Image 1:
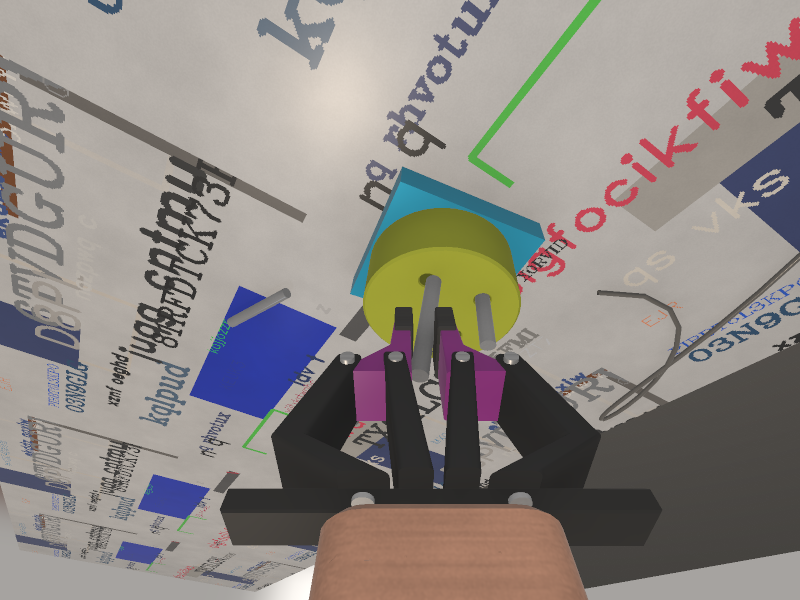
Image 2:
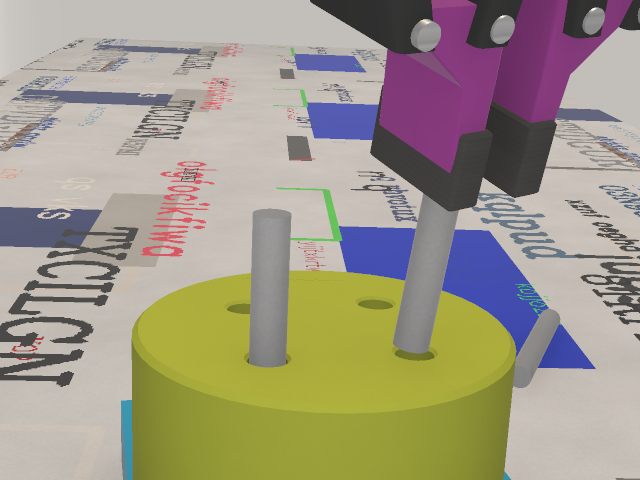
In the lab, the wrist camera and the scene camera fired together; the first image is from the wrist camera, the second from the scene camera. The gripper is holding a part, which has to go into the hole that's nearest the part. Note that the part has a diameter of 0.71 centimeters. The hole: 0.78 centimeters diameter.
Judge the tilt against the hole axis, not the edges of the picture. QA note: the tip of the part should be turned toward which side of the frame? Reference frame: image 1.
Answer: Left

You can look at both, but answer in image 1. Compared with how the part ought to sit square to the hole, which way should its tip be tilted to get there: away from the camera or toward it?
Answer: Toward it

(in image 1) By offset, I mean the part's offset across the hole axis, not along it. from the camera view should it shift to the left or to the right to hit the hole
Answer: to the left

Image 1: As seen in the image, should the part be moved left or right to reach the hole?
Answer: Left

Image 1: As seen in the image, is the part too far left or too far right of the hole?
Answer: Too far right

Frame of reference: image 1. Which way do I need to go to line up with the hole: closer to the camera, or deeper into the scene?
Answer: Deeper into the scene.
